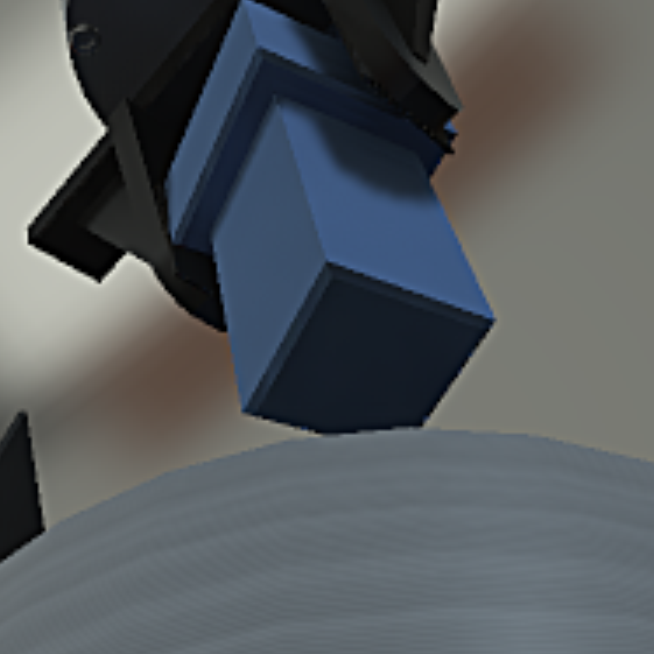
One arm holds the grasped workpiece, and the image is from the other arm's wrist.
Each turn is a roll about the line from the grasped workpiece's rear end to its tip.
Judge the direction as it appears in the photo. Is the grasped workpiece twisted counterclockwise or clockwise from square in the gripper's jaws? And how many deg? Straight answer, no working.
17° counterclockwise

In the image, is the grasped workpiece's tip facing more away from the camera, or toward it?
toward

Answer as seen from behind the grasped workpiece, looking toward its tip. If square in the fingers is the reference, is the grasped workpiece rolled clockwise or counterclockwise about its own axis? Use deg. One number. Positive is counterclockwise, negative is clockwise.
-17
